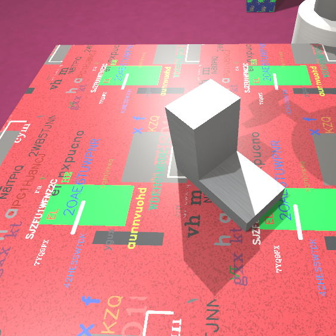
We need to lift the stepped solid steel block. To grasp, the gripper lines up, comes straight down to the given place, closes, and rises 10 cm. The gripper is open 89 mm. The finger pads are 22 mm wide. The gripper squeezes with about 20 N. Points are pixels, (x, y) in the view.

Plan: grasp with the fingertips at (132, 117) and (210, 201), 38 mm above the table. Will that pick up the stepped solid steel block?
No
